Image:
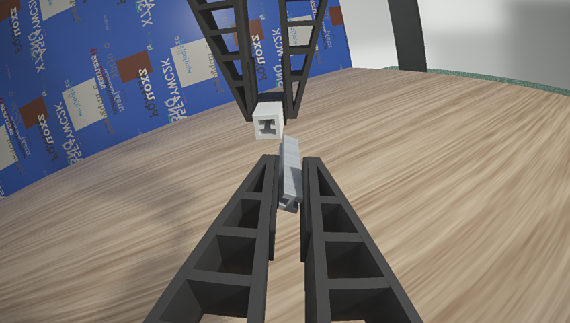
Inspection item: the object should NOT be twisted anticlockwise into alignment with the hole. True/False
False

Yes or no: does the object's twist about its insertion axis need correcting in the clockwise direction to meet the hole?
No

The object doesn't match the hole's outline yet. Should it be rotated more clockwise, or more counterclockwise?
It should be rotated more counterclockwise.

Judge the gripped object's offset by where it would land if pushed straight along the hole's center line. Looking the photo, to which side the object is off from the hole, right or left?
Right

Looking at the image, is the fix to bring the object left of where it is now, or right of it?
The fix is to bring it left.

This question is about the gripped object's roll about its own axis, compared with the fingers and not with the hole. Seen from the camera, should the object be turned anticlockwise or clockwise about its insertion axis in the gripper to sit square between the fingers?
Anticlockwise

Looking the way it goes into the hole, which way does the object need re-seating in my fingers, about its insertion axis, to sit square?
Counterclockwise

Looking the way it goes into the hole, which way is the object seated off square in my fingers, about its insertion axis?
Clockwise

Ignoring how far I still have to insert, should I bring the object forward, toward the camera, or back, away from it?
I should bring it forward.

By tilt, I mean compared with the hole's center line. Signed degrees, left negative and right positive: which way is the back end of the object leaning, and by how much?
+2.7°

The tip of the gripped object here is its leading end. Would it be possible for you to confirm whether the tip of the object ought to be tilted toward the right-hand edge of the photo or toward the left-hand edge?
It ought to be tilted toward the right-hand edge.
